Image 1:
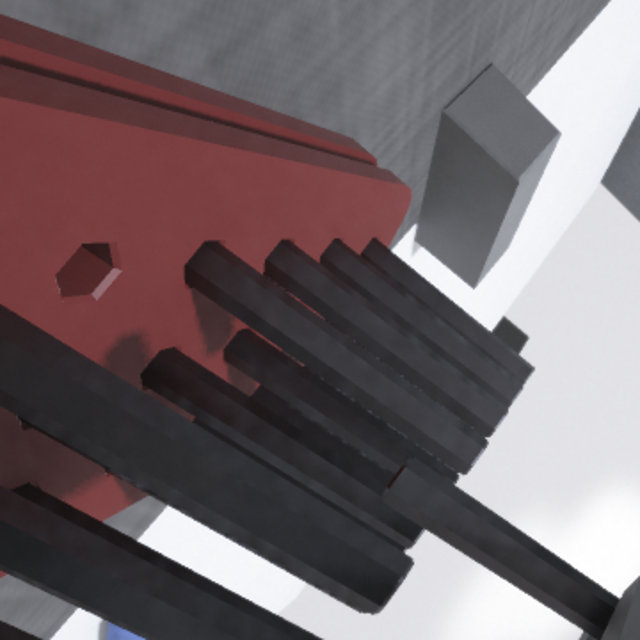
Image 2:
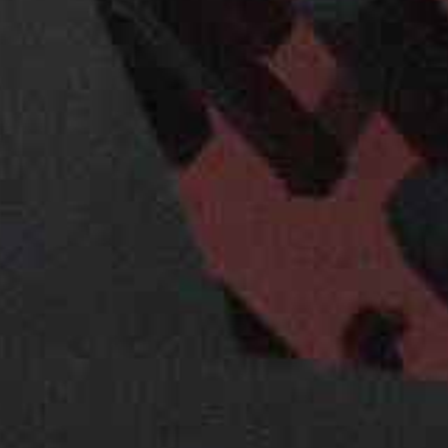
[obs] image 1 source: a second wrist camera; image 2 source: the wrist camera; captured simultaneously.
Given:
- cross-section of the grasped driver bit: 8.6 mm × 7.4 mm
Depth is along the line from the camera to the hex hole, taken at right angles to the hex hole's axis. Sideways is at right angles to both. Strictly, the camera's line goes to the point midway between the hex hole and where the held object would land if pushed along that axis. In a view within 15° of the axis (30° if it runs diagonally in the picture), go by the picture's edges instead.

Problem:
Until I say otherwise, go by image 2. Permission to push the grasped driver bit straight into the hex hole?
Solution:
Yes. It's lined up and straight, so slide it straight in.
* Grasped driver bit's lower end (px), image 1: (395, 477)
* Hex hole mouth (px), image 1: (90, 273)
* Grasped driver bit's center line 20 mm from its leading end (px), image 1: (502, 548)
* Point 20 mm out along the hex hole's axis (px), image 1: (244, 375)
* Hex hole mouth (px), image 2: (376, 338)
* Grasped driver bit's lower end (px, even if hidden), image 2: (179, 135)
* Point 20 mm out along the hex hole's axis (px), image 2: (292, 252)
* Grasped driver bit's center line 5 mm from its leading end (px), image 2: (153, 108)
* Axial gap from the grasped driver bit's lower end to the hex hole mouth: 44 mm
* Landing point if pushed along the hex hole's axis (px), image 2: (378, 337)
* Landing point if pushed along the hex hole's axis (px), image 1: (90, 274)
